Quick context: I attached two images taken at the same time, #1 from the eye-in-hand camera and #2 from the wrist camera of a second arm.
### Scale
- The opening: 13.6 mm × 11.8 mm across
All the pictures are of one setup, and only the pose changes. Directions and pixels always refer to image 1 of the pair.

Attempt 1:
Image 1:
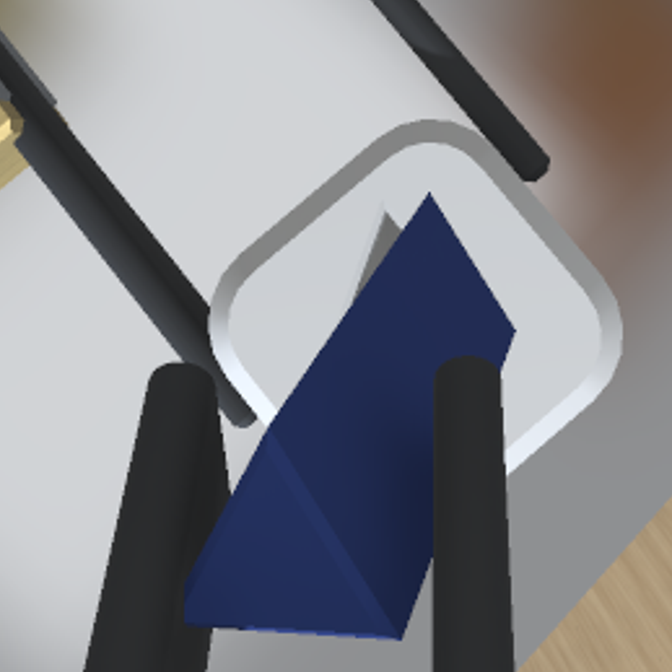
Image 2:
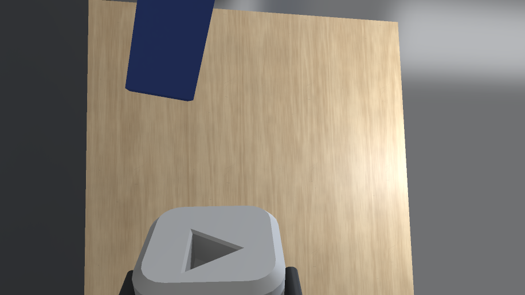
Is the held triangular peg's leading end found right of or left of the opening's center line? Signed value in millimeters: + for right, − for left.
4

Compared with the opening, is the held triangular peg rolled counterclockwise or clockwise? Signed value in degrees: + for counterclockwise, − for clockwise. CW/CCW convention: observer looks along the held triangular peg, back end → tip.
-9

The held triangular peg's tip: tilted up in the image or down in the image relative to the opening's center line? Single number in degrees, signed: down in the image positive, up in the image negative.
-14

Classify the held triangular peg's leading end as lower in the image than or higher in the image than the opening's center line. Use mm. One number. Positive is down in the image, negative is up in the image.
-4

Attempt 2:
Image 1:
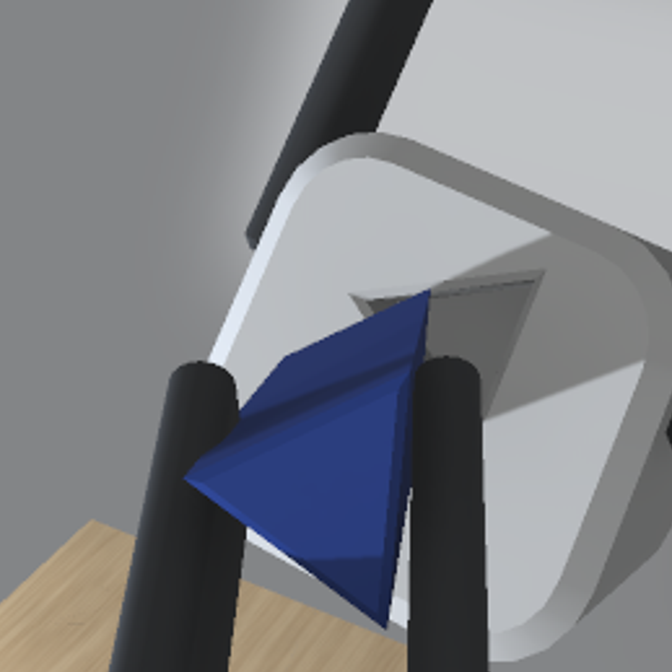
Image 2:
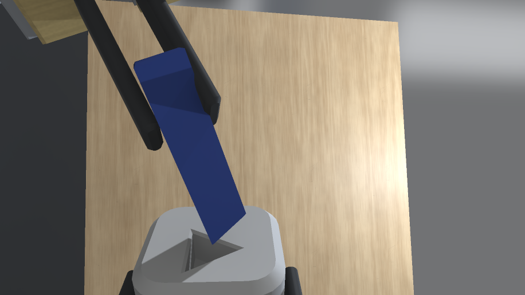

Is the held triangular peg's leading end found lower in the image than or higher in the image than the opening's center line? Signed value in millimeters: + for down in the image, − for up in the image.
2

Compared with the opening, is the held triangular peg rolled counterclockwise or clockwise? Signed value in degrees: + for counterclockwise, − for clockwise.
18

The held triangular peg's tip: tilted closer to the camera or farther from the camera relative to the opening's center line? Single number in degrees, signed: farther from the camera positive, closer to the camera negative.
15

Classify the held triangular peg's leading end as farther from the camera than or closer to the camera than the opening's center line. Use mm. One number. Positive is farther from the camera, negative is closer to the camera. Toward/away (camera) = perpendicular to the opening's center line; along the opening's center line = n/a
5

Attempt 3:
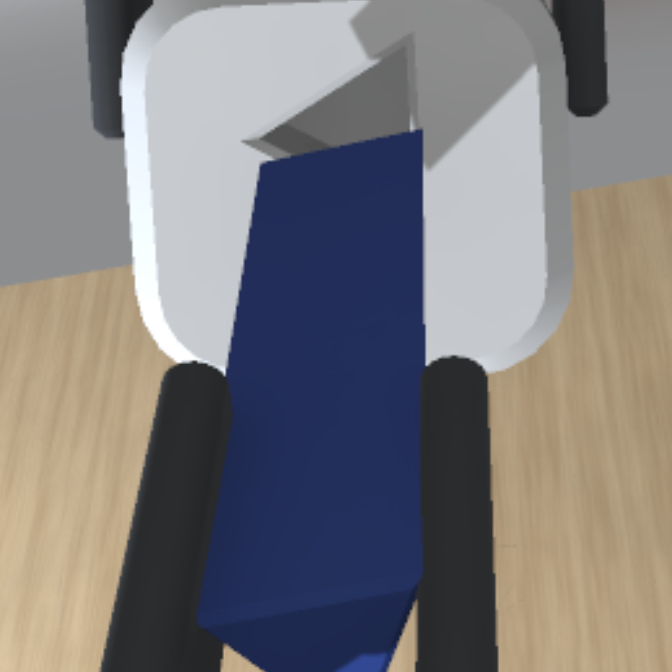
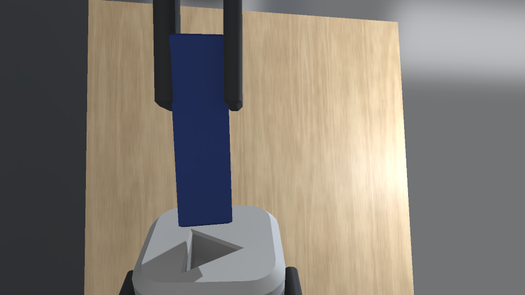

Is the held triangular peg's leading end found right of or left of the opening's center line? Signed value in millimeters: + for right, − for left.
0

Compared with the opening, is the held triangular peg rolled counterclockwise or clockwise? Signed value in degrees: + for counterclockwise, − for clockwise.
-19

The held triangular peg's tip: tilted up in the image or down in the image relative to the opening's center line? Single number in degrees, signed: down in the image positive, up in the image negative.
-18

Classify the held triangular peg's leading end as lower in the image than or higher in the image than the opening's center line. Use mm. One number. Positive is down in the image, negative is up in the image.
2

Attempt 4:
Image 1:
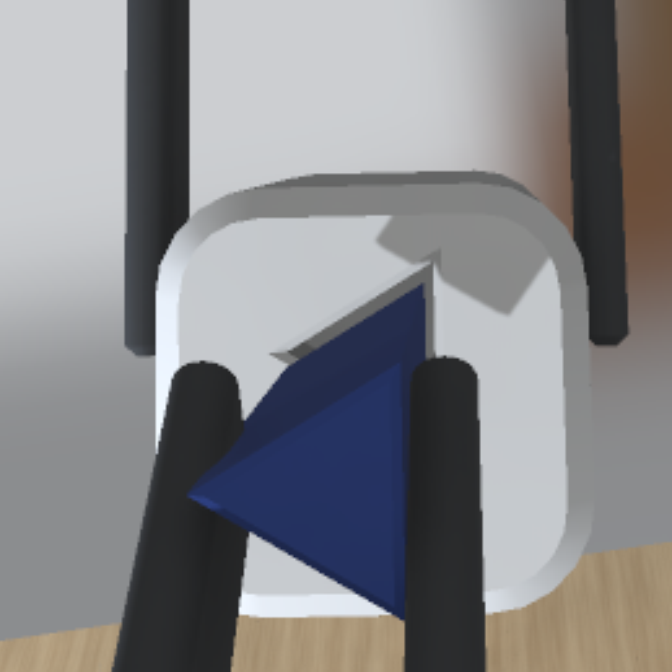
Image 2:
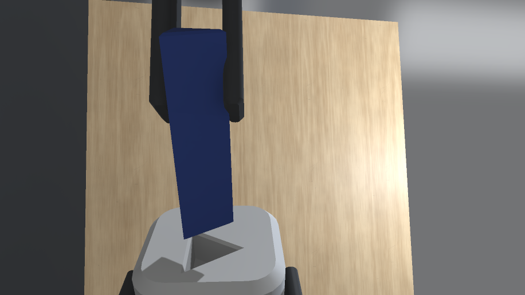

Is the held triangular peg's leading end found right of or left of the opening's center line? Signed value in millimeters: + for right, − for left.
0

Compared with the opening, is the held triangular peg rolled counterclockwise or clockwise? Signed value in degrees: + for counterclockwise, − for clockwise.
0

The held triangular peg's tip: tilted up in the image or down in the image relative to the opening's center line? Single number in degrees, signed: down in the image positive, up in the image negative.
0

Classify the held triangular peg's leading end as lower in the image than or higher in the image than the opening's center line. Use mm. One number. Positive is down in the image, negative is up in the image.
0

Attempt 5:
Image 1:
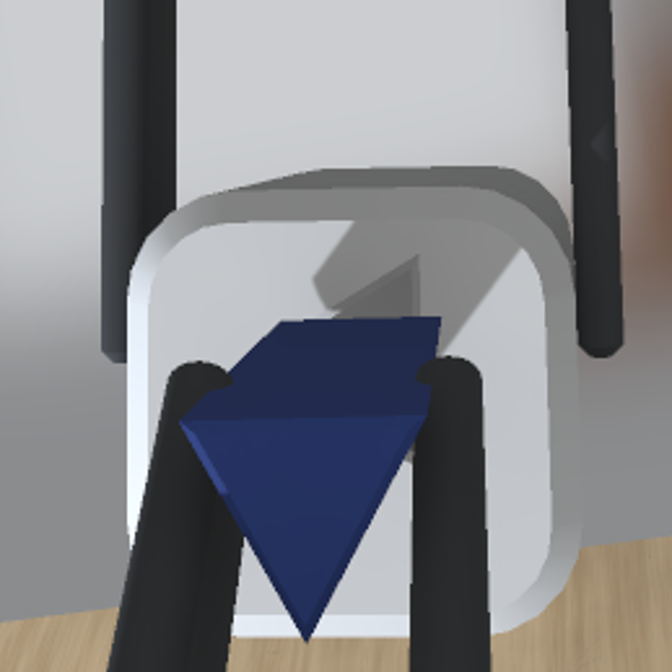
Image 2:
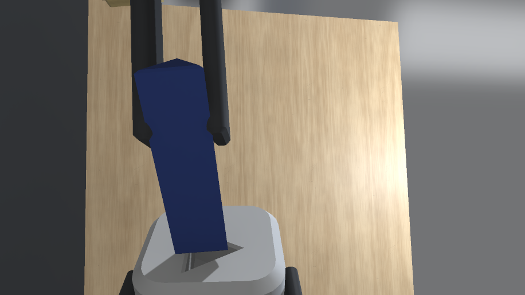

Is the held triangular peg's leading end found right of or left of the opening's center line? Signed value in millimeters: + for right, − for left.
0

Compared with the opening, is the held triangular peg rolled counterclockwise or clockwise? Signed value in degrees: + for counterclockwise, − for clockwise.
-30

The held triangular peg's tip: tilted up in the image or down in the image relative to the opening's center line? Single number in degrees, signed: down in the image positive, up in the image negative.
1

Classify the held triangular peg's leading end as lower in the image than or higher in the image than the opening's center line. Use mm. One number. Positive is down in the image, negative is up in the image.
0

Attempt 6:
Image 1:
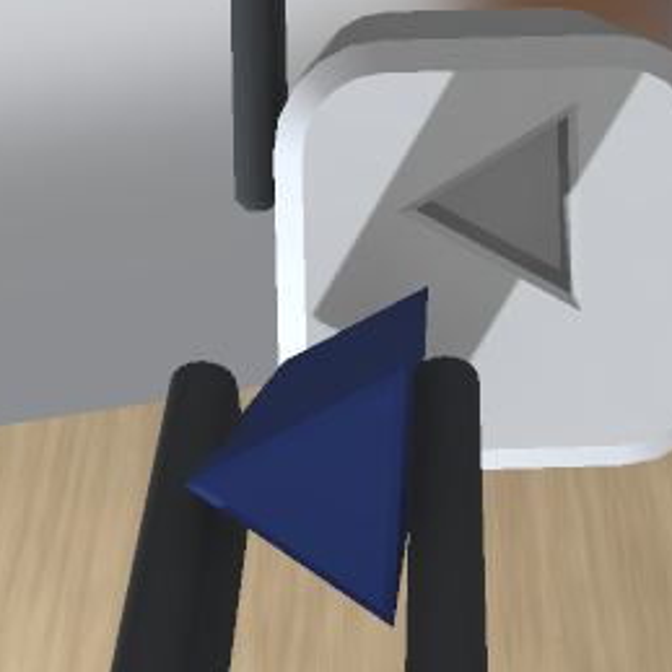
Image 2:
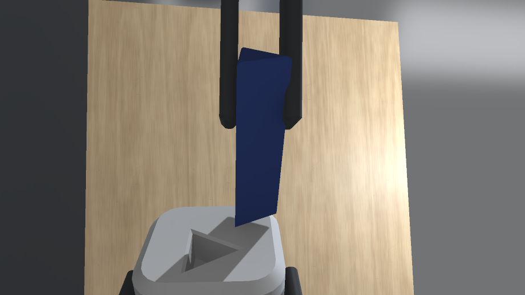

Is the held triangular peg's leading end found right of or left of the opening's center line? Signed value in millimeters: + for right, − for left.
-11

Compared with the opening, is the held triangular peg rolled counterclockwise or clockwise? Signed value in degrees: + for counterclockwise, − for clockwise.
-4

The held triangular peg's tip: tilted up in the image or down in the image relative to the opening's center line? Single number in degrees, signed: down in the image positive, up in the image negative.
7

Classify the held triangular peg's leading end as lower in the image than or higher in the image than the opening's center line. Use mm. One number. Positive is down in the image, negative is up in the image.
11
